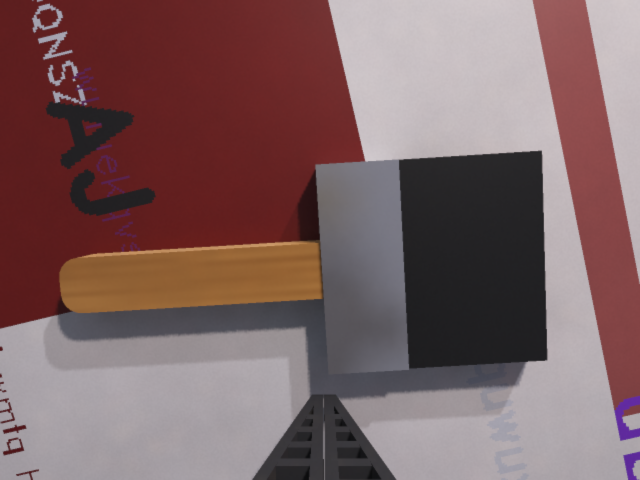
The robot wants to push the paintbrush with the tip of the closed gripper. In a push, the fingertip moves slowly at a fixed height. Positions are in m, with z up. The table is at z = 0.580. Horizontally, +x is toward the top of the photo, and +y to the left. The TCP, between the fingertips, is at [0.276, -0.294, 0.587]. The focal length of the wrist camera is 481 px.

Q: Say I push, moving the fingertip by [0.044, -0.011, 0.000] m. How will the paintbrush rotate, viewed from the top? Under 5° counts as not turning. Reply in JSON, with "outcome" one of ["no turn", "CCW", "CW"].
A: {"outcome": "no turn"}

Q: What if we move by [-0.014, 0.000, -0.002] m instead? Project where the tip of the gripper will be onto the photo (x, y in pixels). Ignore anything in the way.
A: [323, 437]

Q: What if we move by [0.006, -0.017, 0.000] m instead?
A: [374, 381]

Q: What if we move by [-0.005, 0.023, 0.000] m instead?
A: [256, 414]
